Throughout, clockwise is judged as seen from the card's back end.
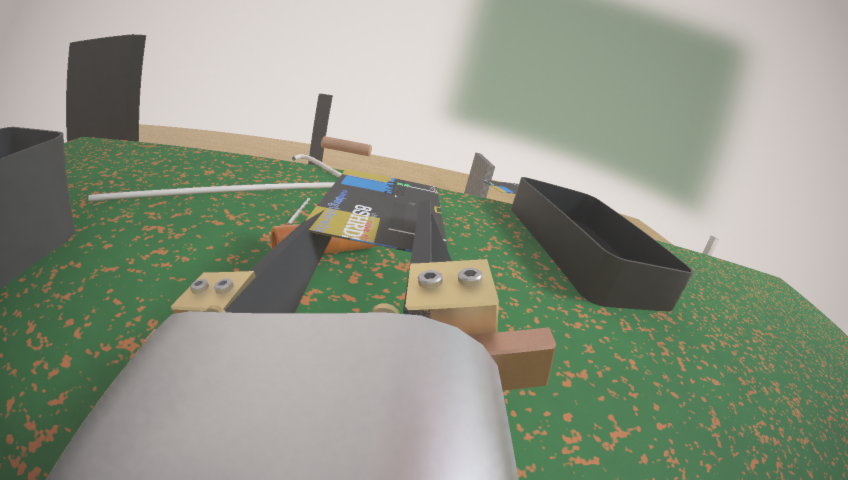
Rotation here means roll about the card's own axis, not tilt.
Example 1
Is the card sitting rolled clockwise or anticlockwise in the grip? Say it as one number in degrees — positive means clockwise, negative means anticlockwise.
+17
